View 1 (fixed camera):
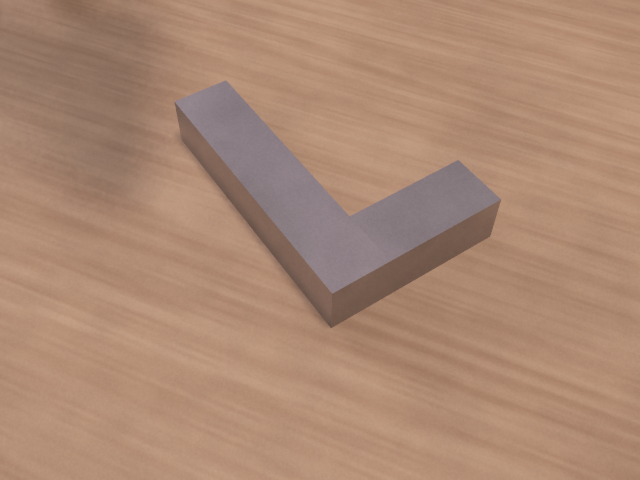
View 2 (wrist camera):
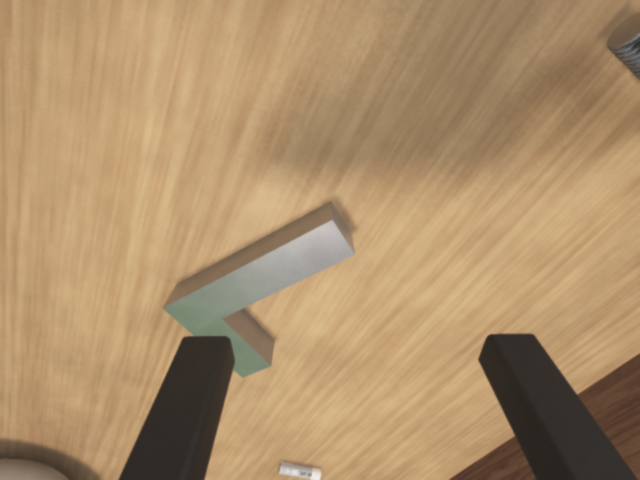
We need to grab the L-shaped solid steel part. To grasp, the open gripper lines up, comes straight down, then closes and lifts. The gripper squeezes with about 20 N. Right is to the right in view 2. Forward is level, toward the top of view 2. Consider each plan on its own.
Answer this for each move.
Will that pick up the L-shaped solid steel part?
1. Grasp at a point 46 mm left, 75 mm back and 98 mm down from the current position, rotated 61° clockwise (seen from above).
No.
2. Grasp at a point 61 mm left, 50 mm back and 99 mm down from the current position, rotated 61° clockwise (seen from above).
Yes.
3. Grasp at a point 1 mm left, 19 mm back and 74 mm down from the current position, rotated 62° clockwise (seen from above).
No.
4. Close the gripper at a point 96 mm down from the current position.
No.
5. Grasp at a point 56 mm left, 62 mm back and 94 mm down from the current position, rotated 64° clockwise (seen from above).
Yes.
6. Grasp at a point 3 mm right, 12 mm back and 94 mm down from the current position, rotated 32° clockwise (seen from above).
No.
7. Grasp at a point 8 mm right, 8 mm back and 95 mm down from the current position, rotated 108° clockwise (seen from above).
No.
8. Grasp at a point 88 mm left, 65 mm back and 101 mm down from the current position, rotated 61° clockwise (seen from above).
No.
